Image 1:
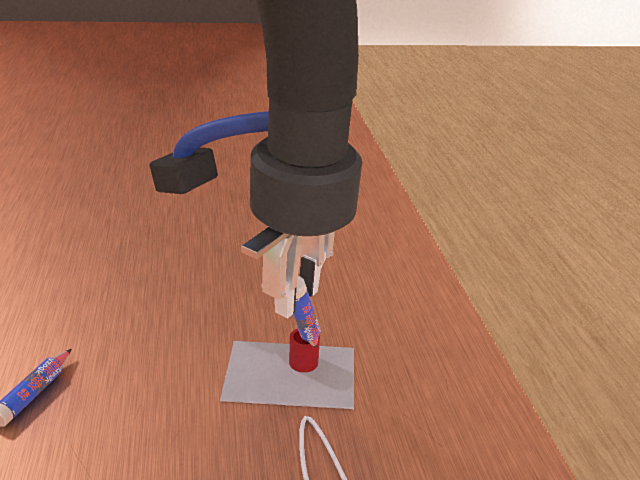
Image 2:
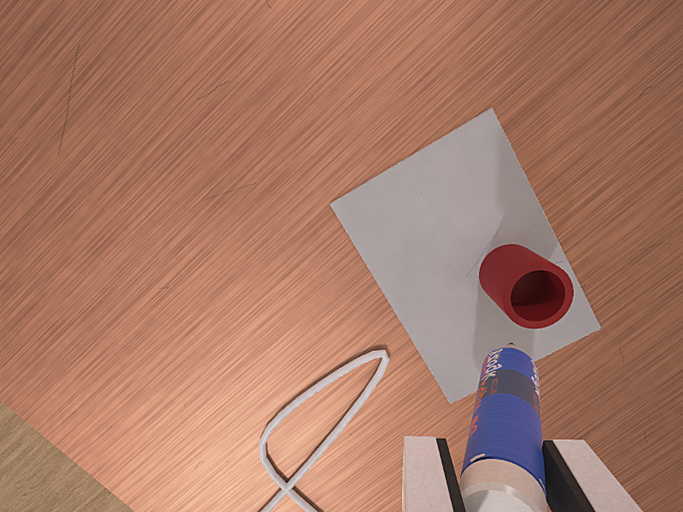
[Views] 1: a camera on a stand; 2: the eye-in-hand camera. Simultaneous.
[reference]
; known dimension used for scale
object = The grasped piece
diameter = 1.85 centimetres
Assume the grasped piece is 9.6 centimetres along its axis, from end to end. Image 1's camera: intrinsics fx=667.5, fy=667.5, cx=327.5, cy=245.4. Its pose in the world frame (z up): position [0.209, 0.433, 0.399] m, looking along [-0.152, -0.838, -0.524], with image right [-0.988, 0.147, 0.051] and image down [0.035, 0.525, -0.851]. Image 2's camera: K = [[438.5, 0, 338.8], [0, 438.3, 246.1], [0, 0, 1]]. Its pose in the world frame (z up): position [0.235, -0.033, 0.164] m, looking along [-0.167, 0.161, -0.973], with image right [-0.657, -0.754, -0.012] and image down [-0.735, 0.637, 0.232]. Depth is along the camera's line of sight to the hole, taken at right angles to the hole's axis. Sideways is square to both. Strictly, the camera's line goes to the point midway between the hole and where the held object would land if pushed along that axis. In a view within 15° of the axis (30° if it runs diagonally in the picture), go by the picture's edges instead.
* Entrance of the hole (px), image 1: [304, 336]
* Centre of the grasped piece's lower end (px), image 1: [315, 346]
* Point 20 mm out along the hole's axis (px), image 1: [305, 320]
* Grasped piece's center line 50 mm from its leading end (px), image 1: [304, 316]
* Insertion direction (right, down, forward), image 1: [-0.05, 0.85, 0.52]
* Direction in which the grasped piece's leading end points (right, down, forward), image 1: [0.18, 0.64, 0.75]
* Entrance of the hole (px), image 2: [537, 296]
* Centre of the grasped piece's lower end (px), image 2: [511, 344]
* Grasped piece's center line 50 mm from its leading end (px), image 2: [507, 409]
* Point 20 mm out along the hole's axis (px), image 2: [561, 315]
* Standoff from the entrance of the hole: 4.6 mm
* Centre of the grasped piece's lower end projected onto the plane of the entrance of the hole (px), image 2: [507, 339]
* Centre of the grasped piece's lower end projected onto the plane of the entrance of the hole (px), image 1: [315, 350]
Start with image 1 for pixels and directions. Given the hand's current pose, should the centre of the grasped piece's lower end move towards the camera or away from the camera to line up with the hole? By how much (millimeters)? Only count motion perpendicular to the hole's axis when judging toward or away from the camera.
Away, 19.1 mm
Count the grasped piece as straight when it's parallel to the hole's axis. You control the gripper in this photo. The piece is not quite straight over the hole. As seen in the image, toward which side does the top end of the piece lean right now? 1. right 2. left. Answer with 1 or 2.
2
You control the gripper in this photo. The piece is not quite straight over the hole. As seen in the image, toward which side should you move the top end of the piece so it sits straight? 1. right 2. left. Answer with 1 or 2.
1
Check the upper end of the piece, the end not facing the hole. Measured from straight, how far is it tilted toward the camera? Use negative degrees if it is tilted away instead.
18°
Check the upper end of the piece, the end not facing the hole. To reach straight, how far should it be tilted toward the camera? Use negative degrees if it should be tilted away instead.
-18°
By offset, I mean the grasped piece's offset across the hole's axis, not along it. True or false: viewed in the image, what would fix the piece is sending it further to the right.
False
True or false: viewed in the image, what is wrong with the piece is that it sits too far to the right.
True
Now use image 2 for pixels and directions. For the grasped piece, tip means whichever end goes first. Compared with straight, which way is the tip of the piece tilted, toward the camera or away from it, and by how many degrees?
Away from the camera, 17°
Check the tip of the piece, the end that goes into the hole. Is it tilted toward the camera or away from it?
Away from it
